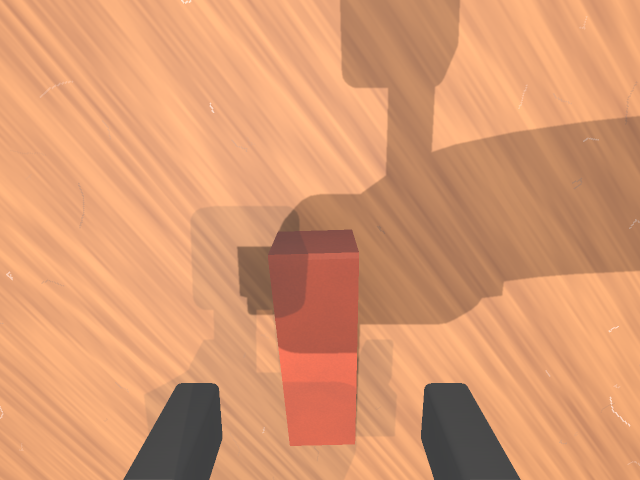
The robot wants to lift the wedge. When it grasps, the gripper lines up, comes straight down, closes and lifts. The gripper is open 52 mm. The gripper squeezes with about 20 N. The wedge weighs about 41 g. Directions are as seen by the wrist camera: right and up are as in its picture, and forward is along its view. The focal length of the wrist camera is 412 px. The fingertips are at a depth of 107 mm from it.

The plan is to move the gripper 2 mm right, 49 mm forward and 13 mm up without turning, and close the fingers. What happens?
It's held firmly, and lifts cleanly.

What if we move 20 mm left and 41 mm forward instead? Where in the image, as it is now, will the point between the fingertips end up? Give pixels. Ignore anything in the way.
(264, 364)

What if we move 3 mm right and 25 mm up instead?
(331, 314)

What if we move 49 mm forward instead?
(321, 358)
